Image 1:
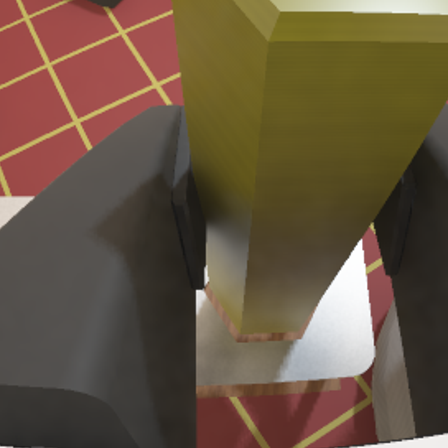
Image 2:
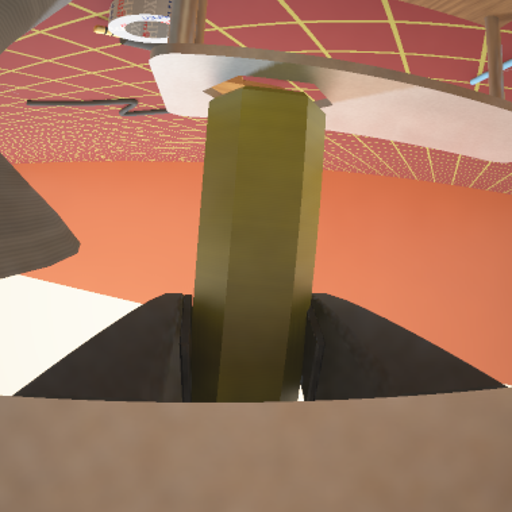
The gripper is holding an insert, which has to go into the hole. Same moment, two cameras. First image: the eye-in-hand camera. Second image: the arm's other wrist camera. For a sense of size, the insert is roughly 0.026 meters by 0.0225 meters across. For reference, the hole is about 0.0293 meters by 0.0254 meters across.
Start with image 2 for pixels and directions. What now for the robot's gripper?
It's lined up and straight, so push it straight in.
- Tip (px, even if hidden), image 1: (266, 286)
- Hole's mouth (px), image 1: (266, 287)
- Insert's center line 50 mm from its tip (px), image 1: (286, 203)
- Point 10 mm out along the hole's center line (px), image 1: (268, 276)
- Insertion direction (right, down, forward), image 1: [-0.03, 0.49, 0.87]
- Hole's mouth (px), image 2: (268, 97)
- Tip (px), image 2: (268, 102)
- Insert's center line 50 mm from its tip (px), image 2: (250, 326)
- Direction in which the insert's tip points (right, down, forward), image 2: [0.08, -0.98, -0.16]
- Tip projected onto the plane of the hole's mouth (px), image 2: (268, 97)
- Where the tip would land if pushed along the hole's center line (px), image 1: (265, 287)

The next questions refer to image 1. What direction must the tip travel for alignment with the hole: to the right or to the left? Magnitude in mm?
0.0 mm

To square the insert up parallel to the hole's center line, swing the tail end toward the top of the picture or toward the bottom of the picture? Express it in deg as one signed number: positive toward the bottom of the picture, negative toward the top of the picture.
0

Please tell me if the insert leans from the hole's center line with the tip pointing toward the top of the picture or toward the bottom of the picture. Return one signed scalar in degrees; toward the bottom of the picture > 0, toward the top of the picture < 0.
0
